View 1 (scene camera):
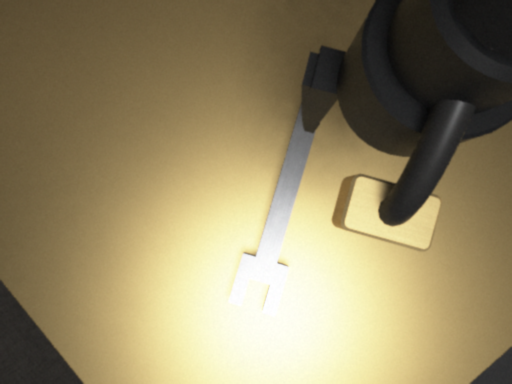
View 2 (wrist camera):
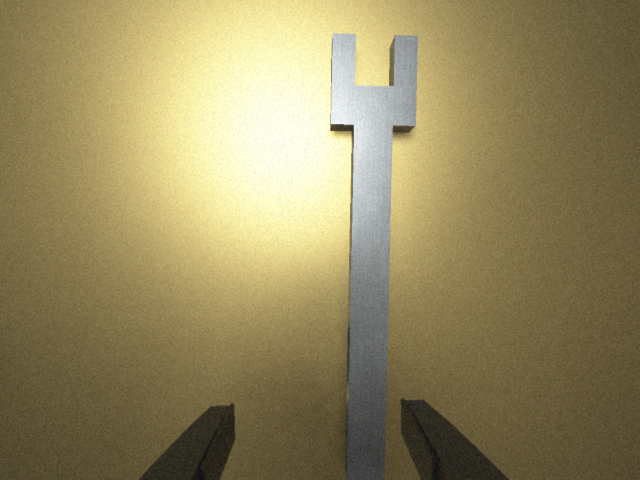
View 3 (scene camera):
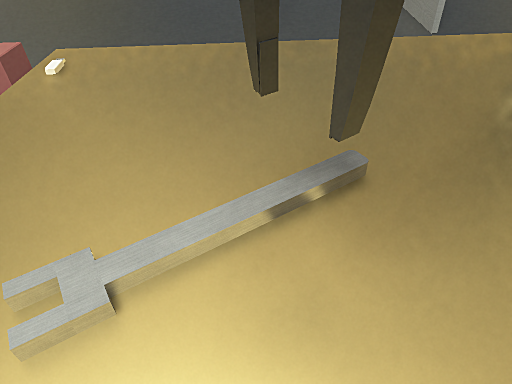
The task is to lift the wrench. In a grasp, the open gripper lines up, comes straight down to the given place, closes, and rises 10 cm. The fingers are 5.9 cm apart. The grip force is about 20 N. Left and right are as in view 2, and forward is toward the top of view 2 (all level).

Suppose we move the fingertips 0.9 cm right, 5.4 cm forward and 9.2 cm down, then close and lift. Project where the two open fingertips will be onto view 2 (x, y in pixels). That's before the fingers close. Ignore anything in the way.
(283, 252) and (377, 250)

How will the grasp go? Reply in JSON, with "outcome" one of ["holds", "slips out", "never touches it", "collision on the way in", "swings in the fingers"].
{"outcome": "collision on the way in"}

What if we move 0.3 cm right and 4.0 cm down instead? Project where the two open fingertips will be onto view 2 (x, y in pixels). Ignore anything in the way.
(260, 372) and (384, 369)

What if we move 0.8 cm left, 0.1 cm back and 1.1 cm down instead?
(221, 409) and (373, 404)
